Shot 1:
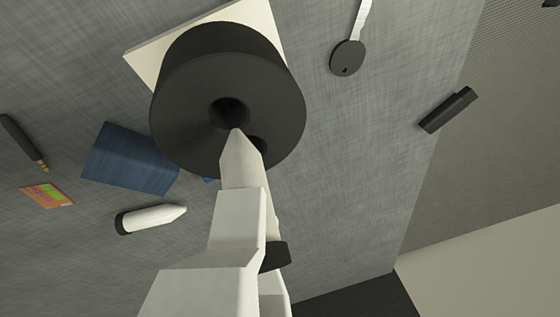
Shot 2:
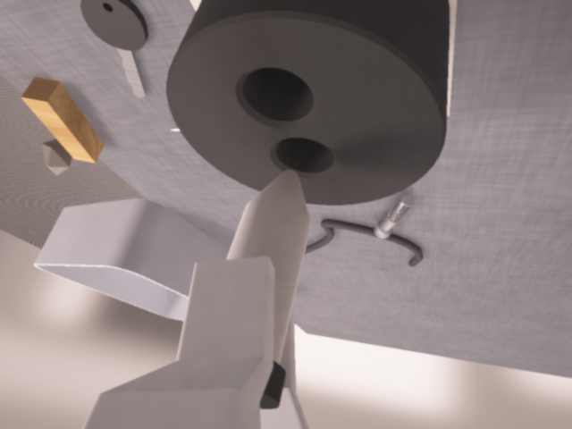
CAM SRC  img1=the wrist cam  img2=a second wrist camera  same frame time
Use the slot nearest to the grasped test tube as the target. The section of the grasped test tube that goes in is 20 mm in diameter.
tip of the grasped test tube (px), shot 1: (235, 131)
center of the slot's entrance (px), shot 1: (228, 116)
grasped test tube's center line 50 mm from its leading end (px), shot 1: (252, 225)
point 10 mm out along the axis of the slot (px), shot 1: (229, 127)
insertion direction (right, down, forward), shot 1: [-0.21, -0.71, 0.67]
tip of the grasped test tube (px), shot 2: (290, 175)
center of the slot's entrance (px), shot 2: (303, 160)
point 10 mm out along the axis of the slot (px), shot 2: (297, 184)
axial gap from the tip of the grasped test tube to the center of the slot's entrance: 9.0 mm
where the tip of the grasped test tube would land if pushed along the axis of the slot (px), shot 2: (296, 152)
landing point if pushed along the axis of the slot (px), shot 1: (233, 120)

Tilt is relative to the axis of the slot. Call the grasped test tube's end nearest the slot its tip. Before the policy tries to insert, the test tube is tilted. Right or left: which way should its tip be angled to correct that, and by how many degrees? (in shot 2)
Left, 2 degrees

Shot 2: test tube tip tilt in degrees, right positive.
2

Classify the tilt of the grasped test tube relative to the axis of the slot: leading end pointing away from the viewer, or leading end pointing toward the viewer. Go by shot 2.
away

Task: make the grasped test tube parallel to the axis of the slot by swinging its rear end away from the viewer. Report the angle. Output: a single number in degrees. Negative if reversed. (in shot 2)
+11

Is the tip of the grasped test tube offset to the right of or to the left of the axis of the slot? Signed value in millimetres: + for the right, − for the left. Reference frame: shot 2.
-3.0

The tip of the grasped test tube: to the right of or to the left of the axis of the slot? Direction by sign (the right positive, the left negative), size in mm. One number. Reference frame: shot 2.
-3.0

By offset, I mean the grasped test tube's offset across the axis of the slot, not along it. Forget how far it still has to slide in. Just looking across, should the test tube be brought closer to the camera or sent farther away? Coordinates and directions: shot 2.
farther away
